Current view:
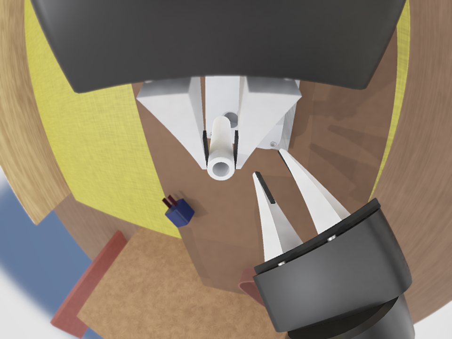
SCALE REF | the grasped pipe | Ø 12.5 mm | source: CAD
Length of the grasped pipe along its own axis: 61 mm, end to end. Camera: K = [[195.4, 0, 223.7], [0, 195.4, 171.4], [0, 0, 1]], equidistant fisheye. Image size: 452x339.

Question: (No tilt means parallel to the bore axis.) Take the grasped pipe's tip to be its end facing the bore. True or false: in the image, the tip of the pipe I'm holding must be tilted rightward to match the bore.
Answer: True
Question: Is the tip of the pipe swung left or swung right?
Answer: It's swung left.
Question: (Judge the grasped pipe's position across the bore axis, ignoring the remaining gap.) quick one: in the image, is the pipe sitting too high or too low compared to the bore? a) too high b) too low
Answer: a
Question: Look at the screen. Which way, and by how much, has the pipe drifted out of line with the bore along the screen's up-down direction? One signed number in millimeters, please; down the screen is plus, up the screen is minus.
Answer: -1.8 mm
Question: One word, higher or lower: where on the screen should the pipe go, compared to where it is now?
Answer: lower
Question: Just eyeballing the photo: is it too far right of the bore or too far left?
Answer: It's too far left.
